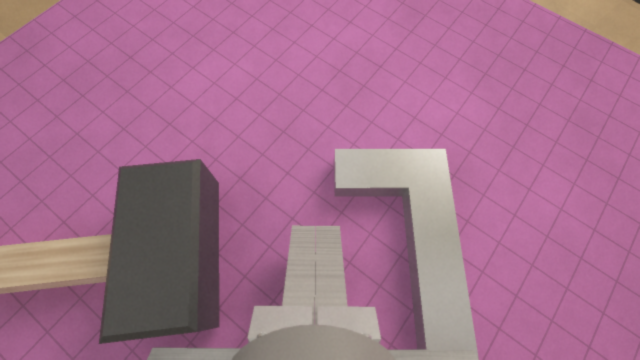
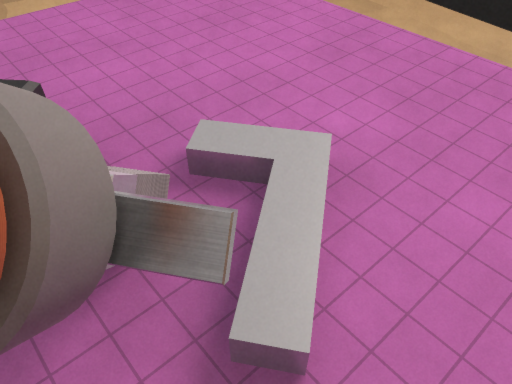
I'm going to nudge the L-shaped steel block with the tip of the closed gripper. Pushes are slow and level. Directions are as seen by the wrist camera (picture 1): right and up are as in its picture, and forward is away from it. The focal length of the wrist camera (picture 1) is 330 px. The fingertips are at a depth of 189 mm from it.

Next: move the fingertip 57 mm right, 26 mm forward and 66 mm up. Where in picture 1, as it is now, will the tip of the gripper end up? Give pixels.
[403, 133]

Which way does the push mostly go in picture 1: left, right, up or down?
up

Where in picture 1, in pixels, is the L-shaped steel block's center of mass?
[414, 224]

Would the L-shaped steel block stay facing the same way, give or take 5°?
No
